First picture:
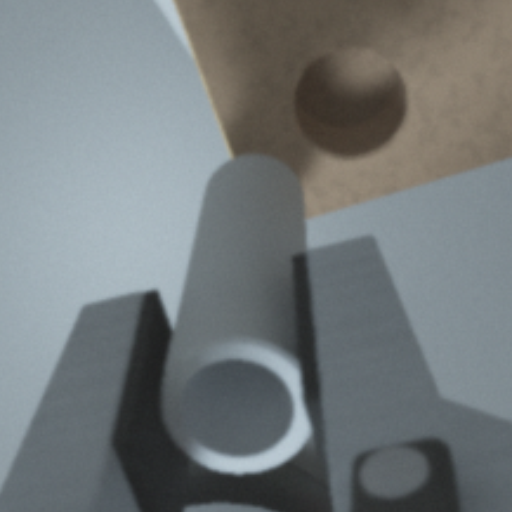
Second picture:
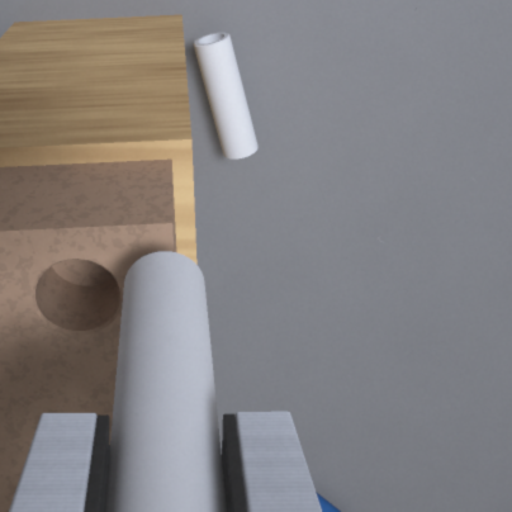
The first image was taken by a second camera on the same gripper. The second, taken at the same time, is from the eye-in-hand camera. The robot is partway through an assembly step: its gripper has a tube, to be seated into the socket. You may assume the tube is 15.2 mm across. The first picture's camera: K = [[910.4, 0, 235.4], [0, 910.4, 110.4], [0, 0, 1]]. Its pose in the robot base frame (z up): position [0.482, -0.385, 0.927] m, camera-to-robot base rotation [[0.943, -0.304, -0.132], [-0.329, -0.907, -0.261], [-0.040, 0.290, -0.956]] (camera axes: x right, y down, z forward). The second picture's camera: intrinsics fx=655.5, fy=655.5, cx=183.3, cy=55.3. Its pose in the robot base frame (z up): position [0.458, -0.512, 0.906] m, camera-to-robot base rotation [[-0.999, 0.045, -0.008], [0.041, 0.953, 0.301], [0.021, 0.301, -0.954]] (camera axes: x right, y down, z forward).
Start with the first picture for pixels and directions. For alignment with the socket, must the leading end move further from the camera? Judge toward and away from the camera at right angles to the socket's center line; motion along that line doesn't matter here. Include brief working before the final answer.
The first picture: leading end at (254, 202), socket at (350, 103)
The second picture: leading end at (164, 286), socket at (77, 297)
Let g be the gap along the axis, d the offset away from the first picture's camera, and s the offset to the right in the first picture
s ≈ -15.9 mm
In the first picture it looks 10.2 mm out along the axis: 0.29 g + 0.94 d + 0.18 s = 10.2
In the second picture it looks -4.6 mm out along the axis: 0.62 g - 0.78 d + 0.02 s = -4.6
Solving: g = 7.6 mm, d = 11.5 mm
Final answer: No

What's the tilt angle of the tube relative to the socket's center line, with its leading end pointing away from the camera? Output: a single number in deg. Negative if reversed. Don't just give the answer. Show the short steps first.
If it were straight, the tube would be seen about 23° from end-on
It's seen about 23° from end-on
Its rear end leans 23 - 23 = 0°
Final answer: 0

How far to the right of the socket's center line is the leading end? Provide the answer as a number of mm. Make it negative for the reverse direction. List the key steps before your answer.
Leading end at (254, 202), socket at (350, 103)
Gap along the axis ≈ 7.9 mm
Pushed straight in, it lands at (255, 182)
Its miss has a component of 102.6 px to the left
Scale that way ≈ 6.46 px/mm
Offset = 102.6 / 6.46 = 15.9 mm
Final answer: -15.9
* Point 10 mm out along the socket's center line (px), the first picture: (356, 123)
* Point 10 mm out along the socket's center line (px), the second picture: (70, 332)
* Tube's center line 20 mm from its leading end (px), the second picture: (164, 365)
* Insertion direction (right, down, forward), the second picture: [-0.02, -0.30, 0.95]
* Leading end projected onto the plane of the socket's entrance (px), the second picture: (164, 260)

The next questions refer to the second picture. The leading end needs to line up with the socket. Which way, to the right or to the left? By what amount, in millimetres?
16.6 mm left

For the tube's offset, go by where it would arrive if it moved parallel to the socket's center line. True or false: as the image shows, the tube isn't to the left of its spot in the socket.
True
